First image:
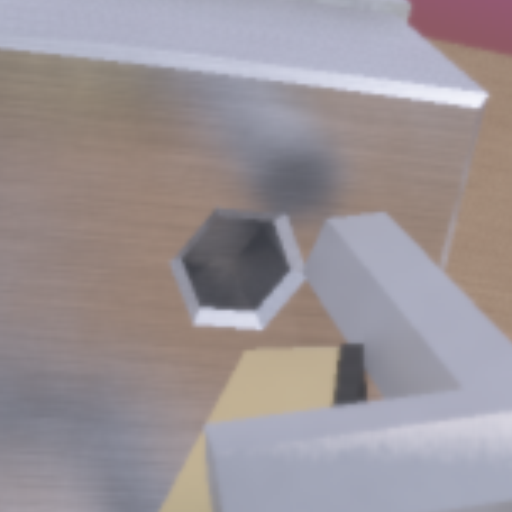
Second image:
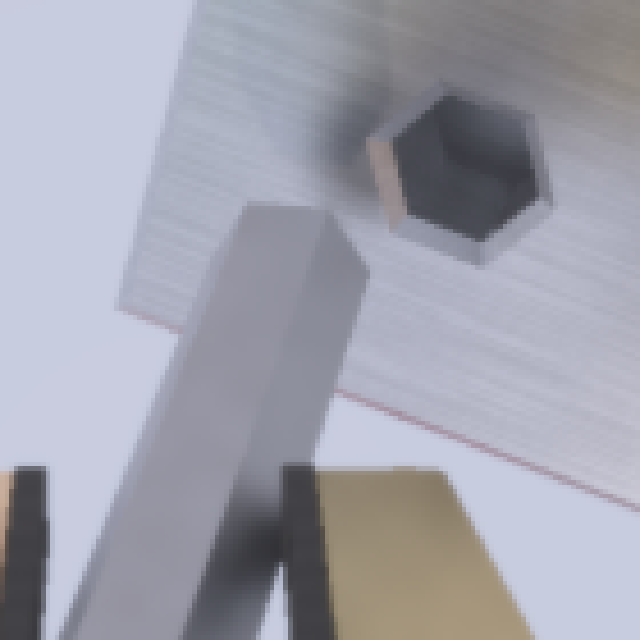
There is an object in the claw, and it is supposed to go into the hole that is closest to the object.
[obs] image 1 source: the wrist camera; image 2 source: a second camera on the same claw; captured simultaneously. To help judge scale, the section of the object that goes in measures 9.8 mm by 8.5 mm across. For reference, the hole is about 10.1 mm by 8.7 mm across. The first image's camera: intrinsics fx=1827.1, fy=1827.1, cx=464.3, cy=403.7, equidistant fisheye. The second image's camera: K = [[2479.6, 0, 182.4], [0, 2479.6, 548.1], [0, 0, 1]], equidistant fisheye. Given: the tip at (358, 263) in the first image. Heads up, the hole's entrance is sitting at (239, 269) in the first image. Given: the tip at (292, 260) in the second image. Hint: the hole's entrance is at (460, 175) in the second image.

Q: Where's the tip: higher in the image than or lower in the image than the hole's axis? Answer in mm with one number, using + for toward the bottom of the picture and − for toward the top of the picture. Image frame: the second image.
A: 3.2
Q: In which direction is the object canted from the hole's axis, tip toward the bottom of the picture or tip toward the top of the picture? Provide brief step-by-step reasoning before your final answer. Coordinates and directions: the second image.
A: Tip at (292, 260)
30 mm back along its center line: (179, 575)
If it were straight, that would be at (122, 484)
The difference has a component of 87.6 px toward the bottom of the picture
At about 17.33 px/mm, that's 87.6 / 17.33 = 5.1 mm
Its back end leans asin(5.1 / 30) = 10° that way, so its tip points toward the top of the picture
=> Up
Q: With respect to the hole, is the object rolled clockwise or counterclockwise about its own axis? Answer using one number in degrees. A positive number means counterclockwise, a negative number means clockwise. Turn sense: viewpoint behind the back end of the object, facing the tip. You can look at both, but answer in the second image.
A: 15
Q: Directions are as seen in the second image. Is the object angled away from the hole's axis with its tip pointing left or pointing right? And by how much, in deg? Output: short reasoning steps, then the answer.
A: Tip at (292, 260)
30 mm back along its center line: (179, 575)
If it were straight, that would be at (122, 484)
The difference has a component of 53.4 px right
At about 19.03 px/mm, that's 53.4 / 19.03 = 2.8 mm
Its back end leans asin(2.8 / 30) = 5° that way, so its tip points left
=> Left, 5 deg
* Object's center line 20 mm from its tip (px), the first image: (409, 327)
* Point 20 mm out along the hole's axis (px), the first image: (298, 368)
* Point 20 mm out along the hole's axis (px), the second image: (380, 298)
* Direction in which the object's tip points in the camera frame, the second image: [0.22, -0.62, 0.75]
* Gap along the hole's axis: 9.2 mm
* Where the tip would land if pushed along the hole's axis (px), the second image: (333, 206)
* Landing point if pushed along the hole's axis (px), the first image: (328, 223)
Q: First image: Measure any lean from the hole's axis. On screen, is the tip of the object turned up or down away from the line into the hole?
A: down
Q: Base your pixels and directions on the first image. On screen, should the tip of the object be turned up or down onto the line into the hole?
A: up
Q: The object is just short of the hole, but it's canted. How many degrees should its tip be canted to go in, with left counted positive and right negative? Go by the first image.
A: +5°
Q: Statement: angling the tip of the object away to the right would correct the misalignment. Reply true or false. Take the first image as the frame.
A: false
